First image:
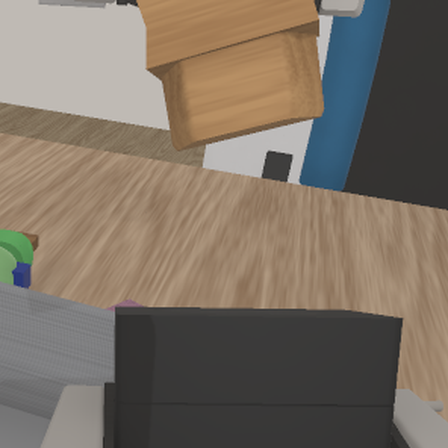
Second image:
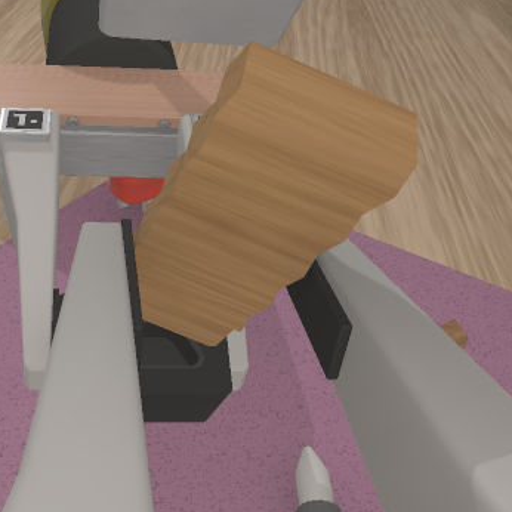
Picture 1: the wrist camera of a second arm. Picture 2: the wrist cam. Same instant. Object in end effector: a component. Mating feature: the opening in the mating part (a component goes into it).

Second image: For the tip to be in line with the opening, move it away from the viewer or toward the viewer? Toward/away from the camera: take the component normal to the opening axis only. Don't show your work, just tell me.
away
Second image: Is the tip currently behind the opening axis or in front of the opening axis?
in front
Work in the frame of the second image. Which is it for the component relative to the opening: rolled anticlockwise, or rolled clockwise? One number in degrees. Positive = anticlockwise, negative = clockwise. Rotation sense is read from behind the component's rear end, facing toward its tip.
-18
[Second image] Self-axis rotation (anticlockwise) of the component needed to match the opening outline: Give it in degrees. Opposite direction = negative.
+18
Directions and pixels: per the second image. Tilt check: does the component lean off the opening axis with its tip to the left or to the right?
left
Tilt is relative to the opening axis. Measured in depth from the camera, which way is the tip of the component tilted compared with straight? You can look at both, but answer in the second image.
Toward the camera
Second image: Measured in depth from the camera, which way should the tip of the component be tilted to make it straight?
Away from the camera
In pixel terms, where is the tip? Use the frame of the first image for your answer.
(244, 132)
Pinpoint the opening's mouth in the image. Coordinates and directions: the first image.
(244, 311)
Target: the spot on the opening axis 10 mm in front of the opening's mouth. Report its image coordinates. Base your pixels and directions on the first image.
(248, 245)
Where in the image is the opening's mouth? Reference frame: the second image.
(142, 342)
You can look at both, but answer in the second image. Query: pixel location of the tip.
(162, 309)
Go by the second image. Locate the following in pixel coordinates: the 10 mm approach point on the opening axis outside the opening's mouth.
(147, 326)
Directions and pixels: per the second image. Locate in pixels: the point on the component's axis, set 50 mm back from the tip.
(292, 150)
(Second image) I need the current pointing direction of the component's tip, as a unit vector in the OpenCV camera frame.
[-0.27, 0.51, 0.81]
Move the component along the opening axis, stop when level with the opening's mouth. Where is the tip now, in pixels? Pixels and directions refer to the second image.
(146, 353)
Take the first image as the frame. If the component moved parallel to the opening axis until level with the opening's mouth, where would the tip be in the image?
(235, 310)
